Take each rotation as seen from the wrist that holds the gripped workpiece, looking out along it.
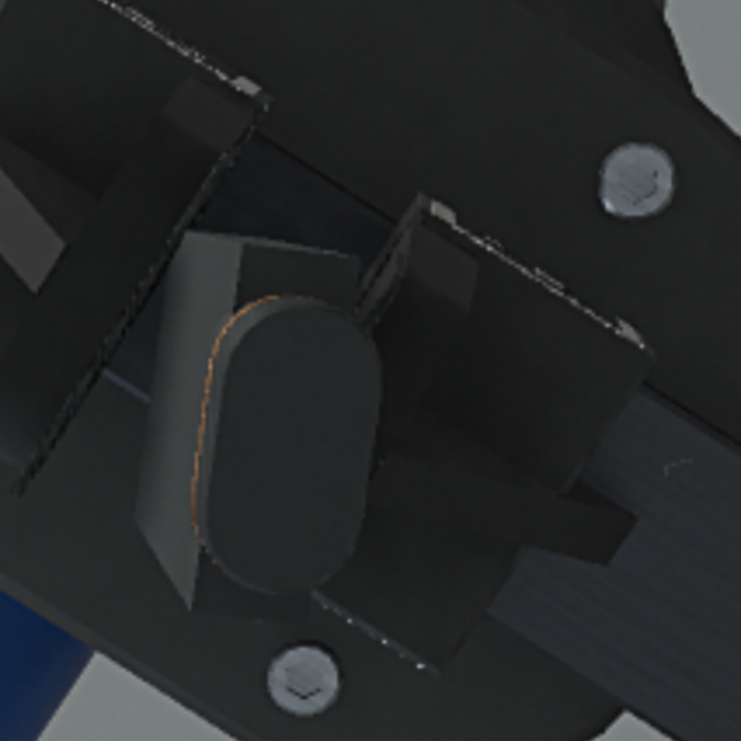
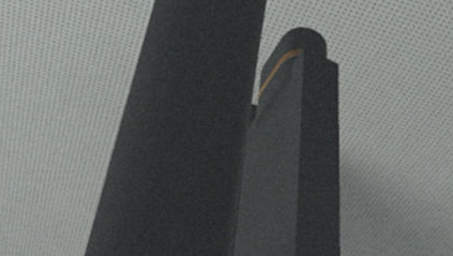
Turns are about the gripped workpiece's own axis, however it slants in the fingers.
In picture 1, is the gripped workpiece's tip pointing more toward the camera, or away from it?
toward
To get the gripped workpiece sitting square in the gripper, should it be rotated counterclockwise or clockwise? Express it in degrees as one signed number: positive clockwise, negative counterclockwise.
-25
